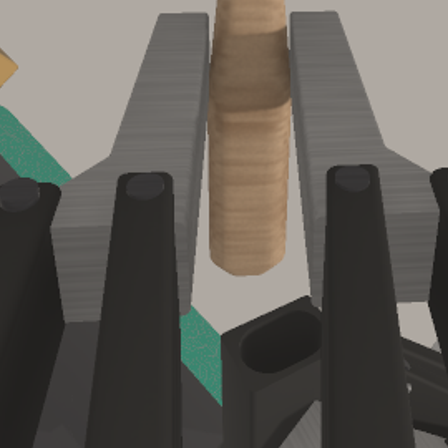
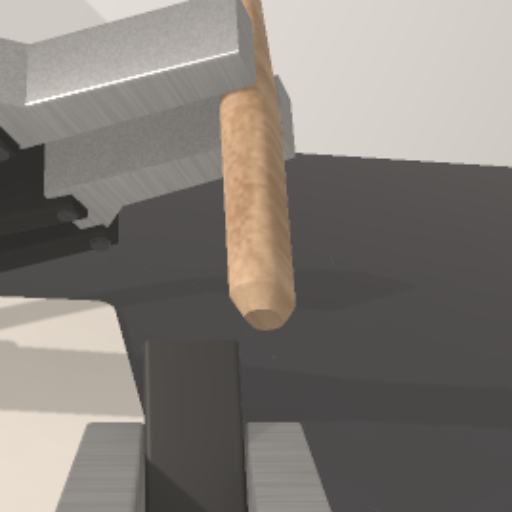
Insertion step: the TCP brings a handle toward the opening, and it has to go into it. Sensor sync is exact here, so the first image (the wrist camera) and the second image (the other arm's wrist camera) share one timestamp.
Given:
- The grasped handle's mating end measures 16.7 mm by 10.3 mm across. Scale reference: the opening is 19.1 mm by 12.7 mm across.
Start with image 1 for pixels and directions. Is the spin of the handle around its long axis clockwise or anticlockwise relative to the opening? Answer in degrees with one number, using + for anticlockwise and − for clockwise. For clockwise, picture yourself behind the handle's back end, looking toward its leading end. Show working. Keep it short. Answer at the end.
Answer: Across its leading end, its midline runs from (225, 266) to (269, 264)
Matched to the opening, that would run from (227, 273) to (267, 257)
So it's rolled about 26° clockwise
Final answer: -26
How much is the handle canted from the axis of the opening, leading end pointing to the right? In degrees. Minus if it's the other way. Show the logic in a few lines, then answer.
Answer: Leading end at (247, 265)
50 mm back along its center line: (250, 71)
If it were straight, that would be at (247, 71)
The difference has a component of 2.4 px to the right
At about 5.13 px/mm, that's 2.4 / 5.13 = 0.5 mm
Its back end leans asin(0.5 / 50) = 1° that way, so its leading end points to the left
Final answer: -1
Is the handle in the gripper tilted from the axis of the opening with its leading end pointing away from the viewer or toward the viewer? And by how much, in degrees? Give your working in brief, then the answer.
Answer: Leading end at (247, 265)
50 mm back along its center line: (250, 71)
If it were straight, that would be at (247, 71)
The difference has a component of 0.6 px away from the viewer
At about 2.63 px/mm, that's 0.6 / 2.63 = 0.2 mm
Its back end leans asin(0.2 / 50) = 0° that way
Final answer: 0°
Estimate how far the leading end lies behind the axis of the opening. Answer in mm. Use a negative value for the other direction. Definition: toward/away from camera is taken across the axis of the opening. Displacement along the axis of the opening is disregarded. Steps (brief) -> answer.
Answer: Image 1: leading end at (247, 265), opening at (282, 340)
Image 2: leading end at (264, 319), opening at (189, 365)
Let g be the gap along the axis, d the offset away from image 1's camera, and s the offset to the right in image 1
s ≈ -7.8 mm
In image 1 it looks 15.1 mm out along the axis: 0.64 g + 0.77 d + 0.03 s = 15.1
In image 2 it looks 8.1 mm out along the axis: 0.93 g + 0.16 d + 0.33 s = 8.1
Solving: g = 9.4 mm, d = 12.1 mm
Final answer: +12.1
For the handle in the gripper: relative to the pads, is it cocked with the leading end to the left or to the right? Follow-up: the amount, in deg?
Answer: 1° left
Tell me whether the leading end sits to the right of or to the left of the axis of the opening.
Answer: Left
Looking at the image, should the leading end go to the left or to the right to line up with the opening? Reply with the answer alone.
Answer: Right
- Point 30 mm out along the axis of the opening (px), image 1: (285, 231)
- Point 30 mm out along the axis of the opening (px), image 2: (184, 218)
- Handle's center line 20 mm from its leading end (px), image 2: (258, 225)
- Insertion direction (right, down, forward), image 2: [0.08, 0.94, -0.32]
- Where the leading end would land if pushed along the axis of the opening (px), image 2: (267, 366)
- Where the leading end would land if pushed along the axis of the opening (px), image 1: (247, 296)
